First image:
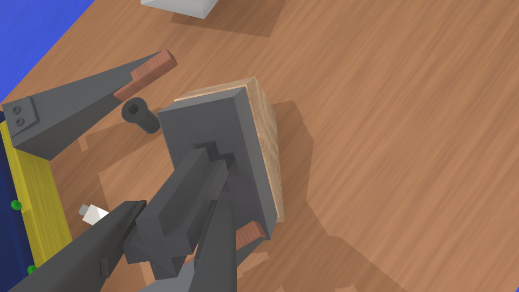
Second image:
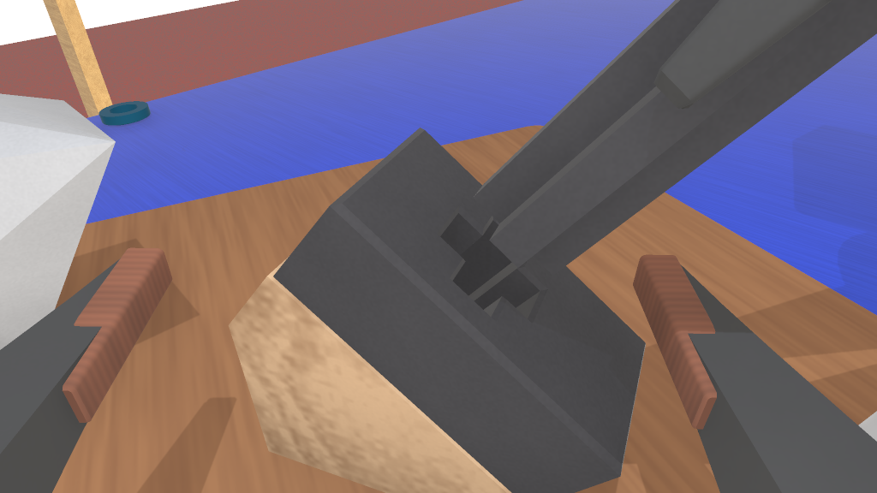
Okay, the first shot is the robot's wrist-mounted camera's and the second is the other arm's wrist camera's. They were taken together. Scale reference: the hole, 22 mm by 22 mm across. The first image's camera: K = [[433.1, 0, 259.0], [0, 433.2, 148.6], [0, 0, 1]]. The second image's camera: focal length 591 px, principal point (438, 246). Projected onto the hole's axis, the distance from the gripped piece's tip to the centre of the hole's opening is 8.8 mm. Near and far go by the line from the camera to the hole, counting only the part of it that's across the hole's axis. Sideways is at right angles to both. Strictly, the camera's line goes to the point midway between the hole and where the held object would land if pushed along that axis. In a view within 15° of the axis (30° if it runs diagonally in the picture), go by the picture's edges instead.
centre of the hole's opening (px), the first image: (211, 167)
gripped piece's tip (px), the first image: (204, 170)
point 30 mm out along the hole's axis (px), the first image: (188, 197)
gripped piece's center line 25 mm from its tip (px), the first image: (189, 195)
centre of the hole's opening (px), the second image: (495, 262)
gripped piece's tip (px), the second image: (517, 228)
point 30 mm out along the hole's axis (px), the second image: (618, 164)
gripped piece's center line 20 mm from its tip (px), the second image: (604, 154)
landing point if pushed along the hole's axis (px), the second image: (486, 254)
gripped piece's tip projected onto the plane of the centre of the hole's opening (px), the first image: (210, 163)
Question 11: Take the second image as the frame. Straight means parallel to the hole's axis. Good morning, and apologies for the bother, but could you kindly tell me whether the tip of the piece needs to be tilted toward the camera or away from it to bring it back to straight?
Away
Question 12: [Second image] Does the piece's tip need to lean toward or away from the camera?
It needs to lean away from the camera.
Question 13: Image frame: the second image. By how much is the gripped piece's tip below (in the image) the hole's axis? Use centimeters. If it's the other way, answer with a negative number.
-0.22
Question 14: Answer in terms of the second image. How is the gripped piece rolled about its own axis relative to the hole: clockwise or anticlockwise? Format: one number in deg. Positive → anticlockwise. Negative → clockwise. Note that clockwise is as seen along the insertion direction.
-1
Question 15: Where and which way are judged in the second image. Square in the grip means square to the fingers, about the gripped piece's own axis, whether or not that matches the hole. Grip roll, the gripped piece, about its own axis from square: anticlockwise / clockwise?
anticlockwise
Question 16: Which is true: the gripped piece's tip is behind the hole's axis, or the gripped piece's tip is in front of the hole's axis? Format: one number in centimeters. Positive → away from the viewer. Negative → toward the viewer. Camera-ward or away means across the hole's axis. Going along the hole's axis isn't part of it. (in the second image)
-0.04
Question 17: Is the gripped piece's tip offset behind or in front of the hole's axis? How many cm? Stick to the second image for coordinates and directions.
in front, 0.04 cm
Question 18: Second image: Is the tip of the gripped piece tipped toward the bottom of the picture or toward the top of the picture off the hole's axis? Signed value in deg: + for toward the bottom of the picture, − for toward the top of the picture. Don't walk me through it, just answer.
1
